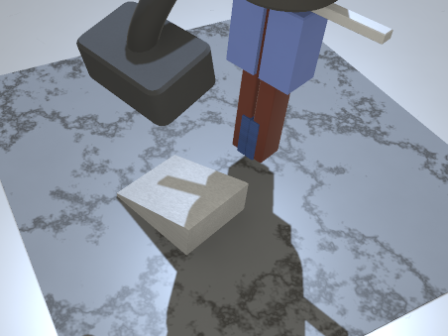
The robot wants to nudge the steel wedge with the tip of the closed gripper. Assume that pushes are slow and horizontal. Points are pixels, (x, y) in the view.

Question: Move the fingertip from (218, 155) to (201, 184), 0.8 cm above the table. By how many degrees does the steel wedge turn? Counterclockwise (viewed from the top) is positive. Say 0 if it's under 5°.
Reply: 0
